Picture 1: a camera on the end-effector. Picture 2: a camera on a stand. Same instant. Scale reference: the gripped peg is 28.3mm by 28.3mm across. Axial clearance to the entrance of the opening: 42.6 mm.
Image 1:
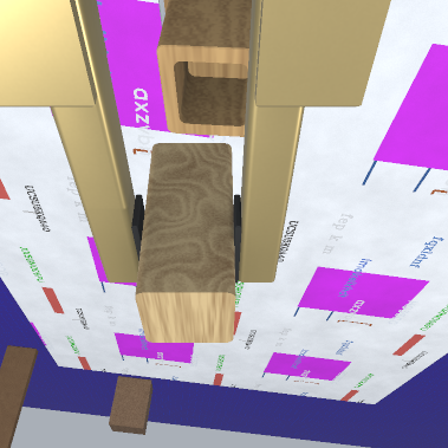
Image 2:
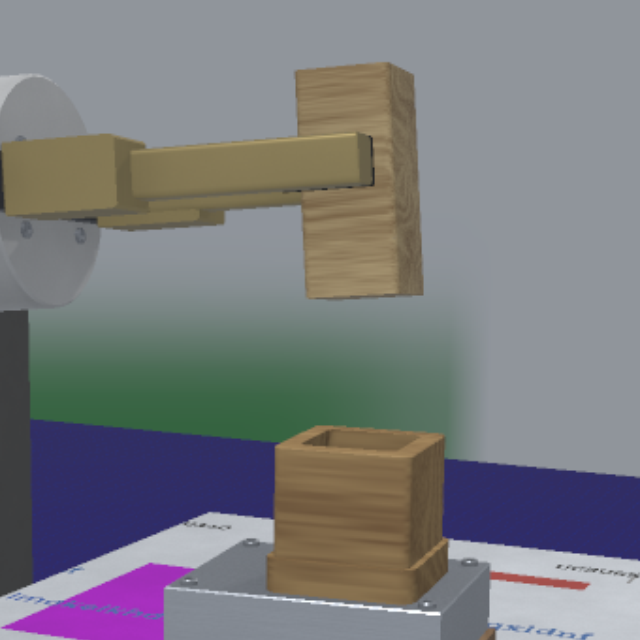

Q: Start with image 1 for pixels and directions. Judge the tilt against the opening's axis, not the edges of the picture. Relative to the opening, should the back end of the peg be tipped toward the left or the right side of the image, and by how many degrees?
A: Toward the left side, 5 degrees
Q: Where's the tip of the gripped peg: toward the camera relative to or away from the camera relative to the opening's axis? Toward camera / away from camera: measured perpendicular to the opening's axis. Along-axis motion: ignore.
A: Away
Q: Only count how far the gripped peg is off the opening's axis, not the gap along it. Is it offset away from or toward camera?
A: Away
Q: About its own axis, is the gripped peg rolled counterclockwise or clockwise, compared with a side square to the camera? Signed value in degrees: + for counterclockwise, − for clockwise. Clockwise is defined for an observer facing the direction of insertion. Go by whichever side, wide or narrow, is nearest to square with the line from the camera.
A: 4
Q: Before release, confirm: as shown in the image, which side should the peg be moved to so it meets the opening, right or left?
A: Right
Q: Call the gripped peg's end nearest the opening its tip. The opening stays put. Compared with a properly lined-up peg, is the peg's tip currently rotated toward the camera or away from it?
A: The tip is rotated 7° away from the camera.
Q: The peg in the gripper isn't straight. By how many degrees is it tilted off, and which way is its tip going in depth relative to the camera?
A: 7°, tip away from the camera
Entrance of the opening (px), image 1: (211, 95)
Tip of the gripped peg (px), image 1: (193, 175)
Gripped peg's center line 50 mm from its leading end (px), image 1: (189, 282)
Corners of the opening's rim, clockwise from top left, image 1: (172, 60), (248, 64), (246, 126), (179, 123)
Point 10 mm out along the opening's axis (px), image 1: (209, 112)
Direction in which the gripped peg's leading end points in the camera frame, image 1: [0.00, -0.85, 0.53]
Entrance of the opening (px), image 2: (362, 439)
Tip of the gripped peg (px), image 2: (365, 296)
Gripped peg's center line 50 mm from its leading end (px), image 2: (357, 122)
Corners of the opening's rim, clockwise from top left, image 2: (298, 444), (330, 428), (422, 435), (396, 451)
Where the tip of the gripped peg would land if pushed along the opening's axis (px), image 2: (363, 441)
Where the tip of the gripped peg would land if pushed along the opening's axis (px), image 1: (205, 97)
